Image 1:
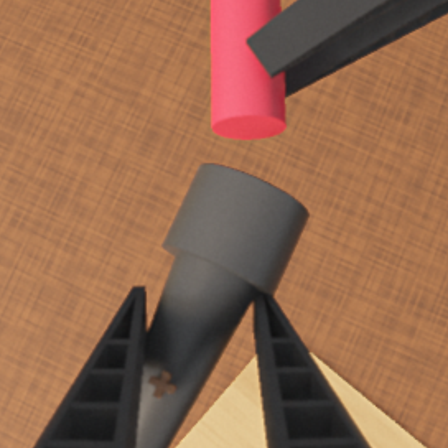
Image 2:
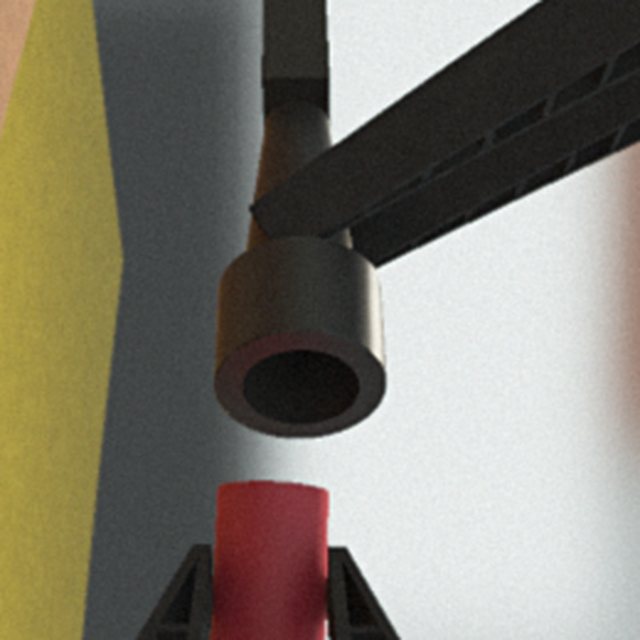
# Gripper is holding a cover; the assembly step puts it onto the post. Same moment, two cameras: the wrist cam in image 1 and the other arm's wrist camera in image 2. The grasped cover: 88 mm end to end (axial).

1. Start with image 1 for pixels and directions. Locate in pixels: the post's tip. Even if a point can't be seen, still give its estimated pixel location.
(249,128)
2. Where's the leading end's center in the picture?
(254,190)
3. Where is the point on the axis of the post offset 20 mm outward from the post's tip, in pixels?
(251,218)
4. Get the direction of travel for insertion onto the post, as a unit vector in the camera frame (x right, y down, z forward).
[-0.01, -0.96, 0.27]
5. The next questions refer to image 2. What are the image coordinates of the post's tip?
(273,490)
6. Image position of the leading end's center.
(300,388)
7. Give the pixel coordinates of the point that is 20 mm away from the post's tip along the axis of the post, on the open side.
(278,354)
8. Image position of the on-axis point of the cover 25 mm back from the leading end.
(299,264)
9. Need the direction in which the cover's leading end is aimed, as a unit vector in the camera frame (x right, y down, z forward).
[0.01, 0.78, -0.62]
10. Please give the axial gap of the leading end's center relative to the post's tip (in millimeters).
15 mm
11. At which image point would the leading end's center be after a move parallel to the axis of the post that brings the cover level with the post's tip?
(297,490)
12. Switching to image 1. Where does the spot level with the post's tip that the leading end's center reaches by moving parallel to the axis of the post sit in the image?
(252,122)
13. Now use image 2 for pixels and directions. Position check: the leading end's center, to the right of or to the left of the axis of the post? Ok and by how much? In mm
Right, 3 mm
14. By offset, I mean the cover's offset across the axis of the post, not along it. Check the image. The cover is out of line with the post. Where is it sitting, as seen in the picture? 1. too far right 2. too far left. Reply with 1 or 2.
1
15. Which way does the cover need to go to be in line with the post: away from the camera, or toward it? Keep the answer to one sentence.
It needs to go away from the camera.
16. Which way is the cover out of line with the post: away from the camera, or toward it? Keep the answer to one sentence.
It is out of line toward the camera.
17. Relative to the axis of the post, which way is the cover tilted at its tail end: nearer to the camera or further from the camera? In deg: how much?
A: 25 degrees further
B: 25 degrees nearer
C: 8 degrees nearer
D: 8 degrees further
A
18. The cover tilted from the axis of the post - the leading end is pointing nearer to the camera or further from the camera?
Nearer
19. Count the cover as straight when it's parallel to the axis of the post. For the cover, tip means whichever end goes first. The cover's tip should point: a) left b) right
a
